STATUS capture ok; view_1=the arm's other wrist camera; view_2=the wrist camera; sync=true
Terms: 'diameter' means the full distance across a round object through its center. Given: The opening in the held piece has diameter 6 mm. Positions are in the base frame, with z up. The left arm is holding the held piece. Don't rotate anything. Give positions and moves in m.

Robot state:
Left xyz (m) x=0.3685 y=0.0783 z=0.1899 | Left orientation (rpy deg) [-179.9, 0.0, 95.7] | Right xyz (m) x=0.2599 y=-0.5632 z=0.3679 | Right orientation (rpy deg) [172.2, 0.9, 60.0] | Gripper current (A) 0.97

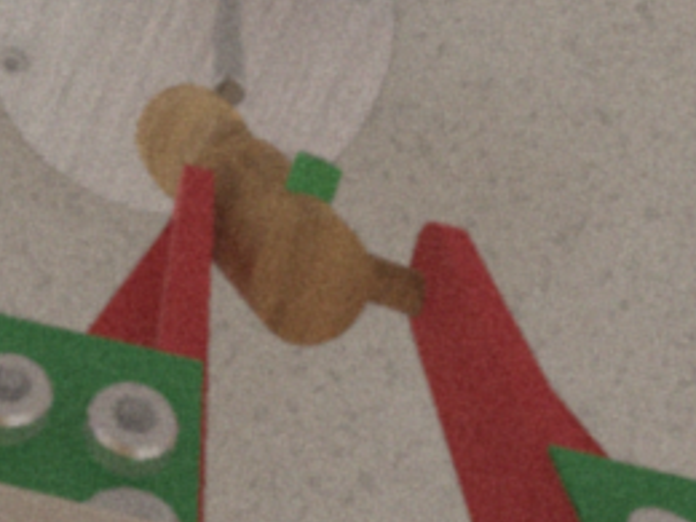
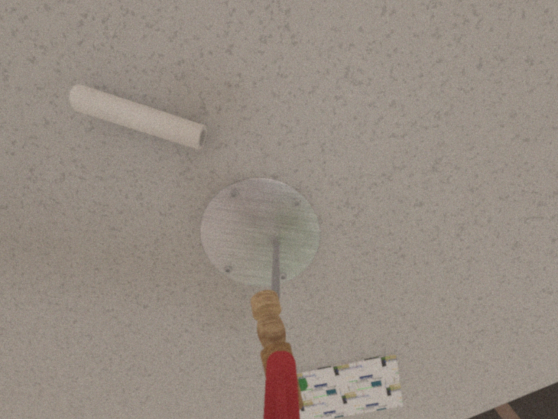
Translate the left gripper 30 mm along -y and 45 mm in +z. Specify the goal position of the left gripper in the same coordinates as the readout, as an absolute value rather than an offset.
x=0.3685 y=0.0483 z=0.2349
